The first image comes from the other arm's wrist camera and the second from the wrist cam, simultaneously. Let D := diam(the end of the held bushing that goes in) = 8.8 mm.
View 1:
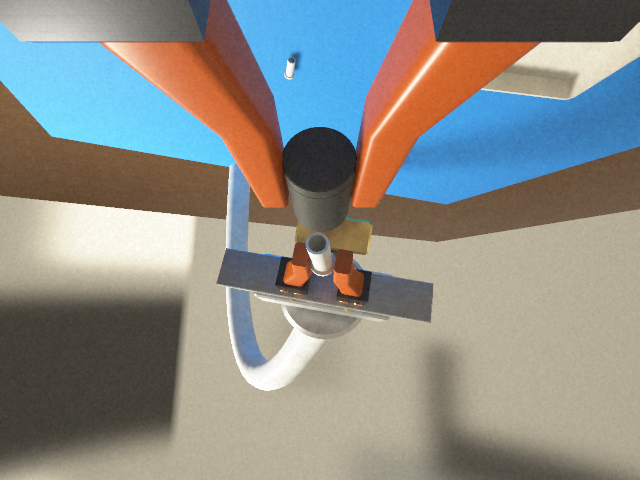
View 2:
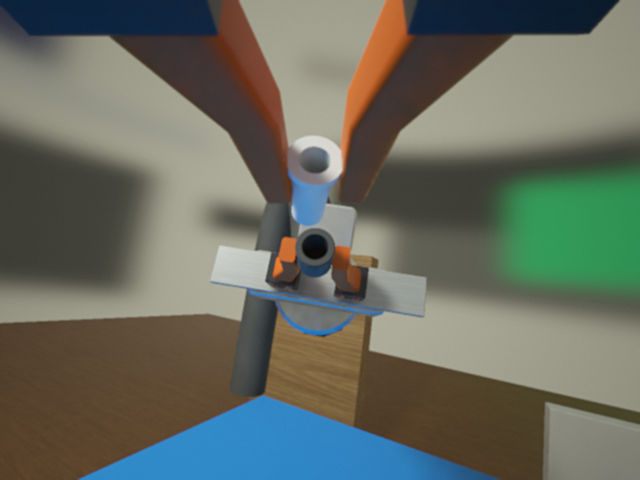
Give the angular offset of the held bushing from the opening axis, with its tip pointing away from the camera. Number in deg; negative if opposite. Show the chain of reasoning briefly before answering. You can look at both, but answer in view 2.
Tip at (307, 211)
20 mm back along its center line: (313, 171)
If it were straight, that would be at (305, 176)
The difference has a component of 4.8 px further from the camera
At about 4.12 px/mm, that's 4.8 / 4.12 = 1.2 mm
Its tail end leans asin(1.2 / 20) = 3° that way, so its tip points nearer to the camera
=> -3
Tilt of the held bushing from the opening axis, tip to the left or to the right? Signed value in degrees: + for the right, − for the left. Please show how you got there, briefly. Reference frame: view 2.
Tip at (307, 211)
20 mm back along its center line: (313, 171)
If it were straight, that would be at (305, 176)
The difference has a component of 8.3 px to the right
At about 4.61 px/mm, that's 8.3 / 4.61 = 1.8 mm
Its tail end leans asin(1.8 / 20) = 5° that way, so its tip points to the left
=> -5
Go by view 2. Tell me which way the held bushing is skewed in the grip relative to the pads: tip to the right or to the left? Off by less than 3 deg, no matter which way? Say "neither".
Left
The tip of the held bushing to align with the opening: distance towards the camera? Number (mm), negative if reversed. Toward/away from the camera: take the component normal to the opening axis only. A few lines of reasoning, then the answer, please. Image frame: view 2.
Tip at (307, 211), opening at (315, 246)
Gap along the axis ≈ 30.2 mm
Pushed straight in, it lands at (310, 242)
Its miss has a component of 4.6 px further from the camera
Scale that way ≈ 2.57 px/mm
Offset = 4.6 / 2.57 = 1.8 mm
=> 1.8
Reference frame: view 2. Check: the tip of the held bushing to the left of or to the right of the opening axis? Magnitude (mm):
Left, 1.7 mm
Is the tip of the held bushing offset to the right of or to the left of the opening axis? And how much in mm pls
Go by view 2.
Left, 1.7 mm
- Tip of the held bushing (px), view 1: (317, 243)
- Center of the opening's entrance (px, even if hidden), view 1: (321, 206)
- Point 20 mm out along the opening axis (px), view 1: (322, 230)
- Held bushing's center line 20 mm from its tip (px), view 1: (322, 260)
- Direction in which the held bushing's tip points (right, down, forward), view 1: [-0.10, -0.37, -0.92]
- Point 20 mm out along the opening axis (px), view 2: (314, 229)
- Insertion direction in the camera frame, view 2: [-0.01, 0.29, 0.96]
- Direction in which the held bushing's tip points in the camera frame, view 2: [-0.10, 0.35, 0.93]
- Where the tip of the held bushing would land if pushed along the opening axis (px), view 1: (313, 211)
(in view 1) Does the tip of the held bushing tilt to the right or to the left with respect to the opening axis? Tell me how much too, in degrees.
Left, 4 deg
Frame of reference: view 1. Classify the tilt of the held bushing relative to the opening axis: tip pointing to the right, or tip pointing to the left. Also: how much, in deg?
Left, 4 deg
